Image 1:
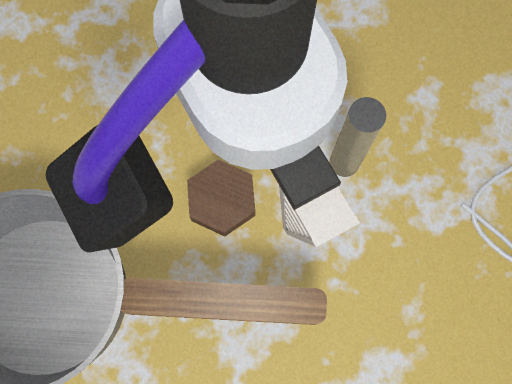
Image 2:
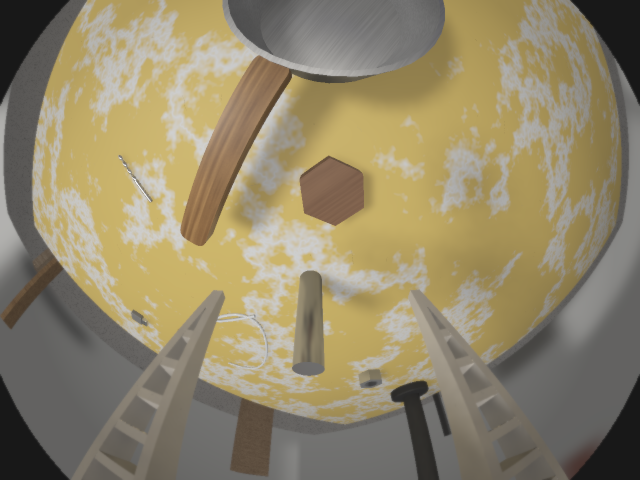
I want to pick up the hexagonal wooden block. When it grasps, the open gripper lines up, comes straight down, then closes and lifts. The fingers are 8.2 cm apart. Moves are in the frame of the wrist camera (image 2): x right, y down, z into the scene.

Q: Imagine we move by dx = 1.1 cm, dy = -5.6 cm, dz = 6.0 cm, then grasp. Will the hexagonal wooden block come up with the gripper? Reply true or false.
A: false

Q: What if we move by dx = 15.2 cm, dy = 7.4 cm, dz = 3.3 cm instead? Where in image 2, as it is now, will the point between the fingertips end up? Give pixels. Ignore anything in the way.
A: (497, 354)

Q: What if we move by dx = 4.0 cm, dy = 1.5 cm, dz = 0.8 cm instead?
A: (399, 319)
